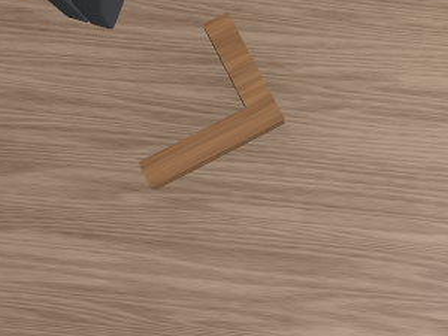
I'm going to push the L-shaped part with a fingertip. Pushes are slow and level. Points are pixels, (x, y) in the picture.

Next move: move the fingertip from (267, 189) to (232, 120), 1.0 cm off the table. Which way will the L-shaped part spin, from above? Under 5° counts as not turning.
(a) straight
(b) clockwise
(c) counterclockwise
a
